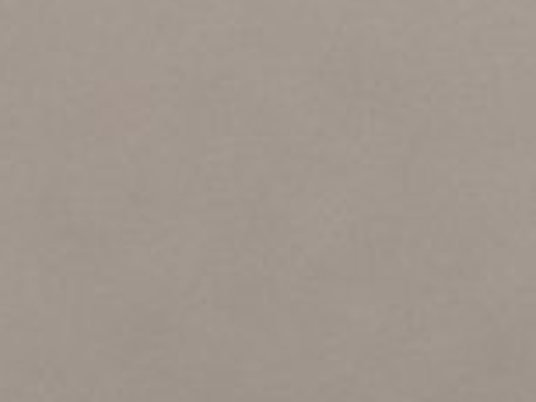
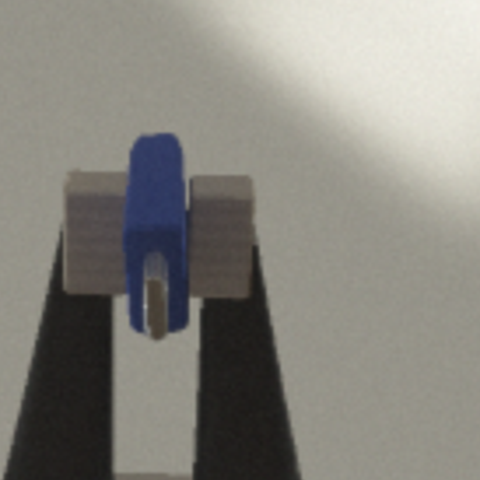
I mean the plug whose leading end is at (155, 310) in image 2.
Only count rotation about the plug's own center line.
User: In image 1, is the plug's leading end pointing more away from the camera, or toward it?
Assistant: away
